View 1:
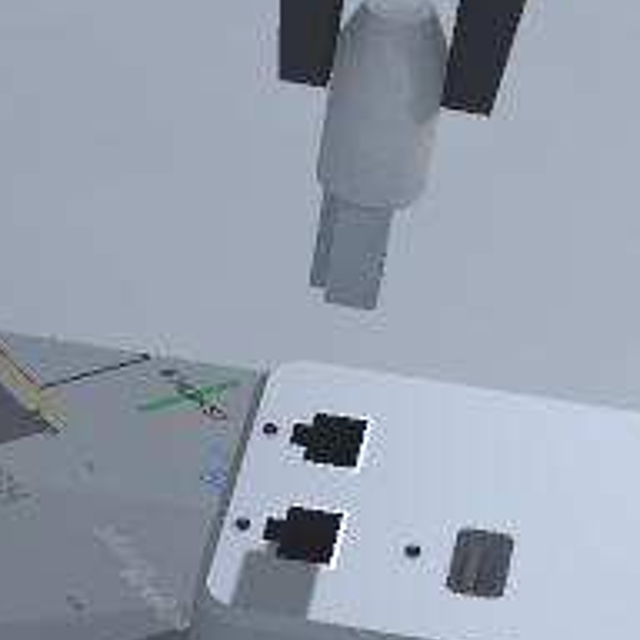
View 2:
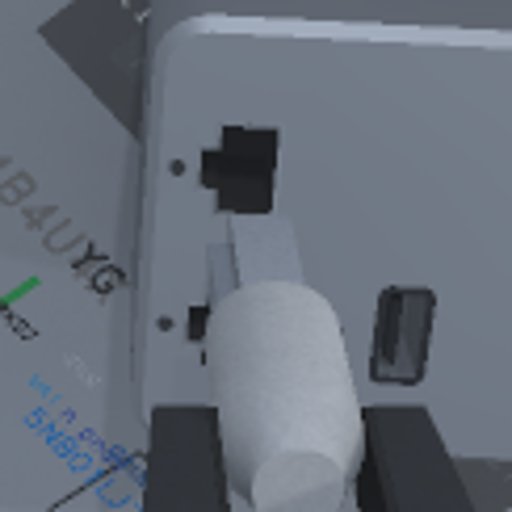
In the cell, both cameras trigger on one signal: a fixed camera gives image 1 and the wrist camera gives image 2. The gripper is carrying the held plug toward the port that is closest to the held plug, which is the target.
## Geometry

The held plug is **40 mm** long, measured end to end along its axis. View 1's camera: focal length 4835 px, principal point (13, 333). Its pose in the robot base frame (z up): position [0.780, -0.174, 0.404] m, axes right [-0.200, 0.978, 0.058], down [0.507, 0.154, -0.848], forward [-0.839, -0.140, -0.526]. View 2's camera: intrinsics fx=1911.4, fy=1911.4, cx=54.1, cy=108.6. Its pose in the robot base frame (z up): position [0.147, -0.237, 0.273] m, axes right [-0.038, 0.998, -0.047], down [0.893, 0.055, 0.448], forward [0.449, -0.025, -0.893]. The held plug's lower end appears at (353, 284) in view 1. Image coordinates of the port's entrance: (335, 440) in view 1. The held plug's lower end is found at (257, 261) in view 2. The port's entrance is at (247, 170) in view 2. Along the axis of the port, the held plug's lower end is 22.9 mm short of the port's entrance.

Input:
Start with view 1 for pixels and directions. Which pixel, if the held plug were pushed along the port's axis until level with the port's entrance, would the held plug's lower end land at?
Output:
(336, 436)
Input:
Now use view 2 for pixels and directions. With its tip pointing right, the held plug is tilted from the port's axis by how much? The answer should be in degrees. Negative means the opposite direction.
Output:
-3
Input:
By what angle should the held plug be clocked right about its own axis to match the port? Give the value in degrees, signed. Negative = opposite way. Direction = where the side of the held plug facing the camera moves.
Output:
2
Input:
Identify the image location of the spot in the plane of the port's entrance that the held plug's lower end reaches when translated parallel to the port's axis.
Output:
(248, 163)
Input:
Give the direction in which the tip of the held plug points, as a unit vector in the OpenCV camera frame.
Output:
[0.00, -0.45, 0.89]
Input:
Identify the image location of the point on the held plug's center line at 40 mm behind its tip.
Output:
(298, 487)
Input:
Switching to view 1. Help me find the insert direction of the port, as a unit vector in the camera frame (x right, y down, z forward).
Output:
[-0.06, 0.85, 0.53]
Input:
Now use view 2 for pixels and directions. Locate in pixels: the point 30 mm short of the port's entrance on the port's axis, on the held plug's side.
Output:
(259, 303)
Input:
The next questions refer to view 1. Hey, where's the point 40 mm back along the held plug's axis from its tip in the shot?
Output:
(400, 6)
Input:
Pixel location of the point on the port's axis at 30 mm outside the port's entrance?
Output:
(357, 240)
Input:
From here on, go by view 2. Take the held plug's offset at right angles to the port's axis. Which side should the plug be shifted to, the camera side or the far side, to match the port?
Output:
The far side, 1.0 mm.
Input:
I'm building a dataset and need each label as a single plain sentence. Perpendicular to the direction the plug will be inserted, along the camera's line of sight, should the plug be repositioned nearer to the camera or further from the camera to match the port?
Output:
It should be repositioned further from the camera.
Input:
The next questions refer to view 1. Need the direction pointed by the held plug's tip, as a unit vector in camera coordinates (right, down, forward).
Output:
[-0.10, 0.84, 0.53]
